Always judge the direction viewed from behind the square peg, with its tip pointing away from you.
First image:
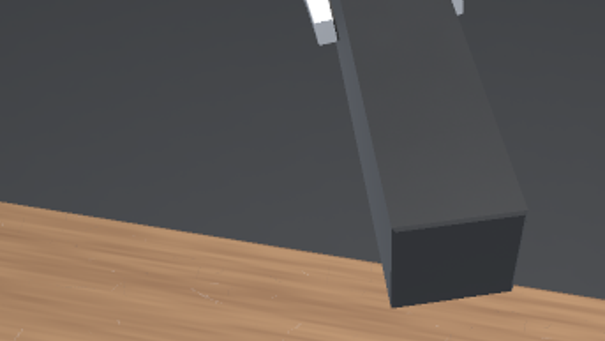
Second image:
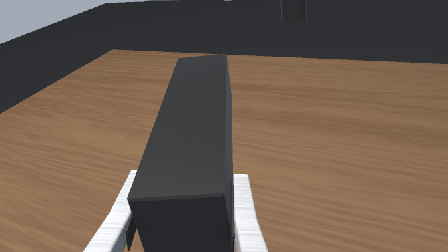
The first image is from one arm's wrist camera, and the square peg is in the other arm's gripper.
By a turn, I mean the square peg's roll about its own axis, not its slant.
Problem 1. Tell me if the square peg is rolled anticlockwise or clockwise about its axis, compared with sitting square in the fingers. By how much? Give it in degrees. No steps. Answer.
anticlockwise, 8°
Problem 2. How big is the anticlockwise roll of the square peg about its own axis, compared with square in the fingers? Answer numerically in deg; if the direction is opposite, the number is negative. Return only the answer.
8
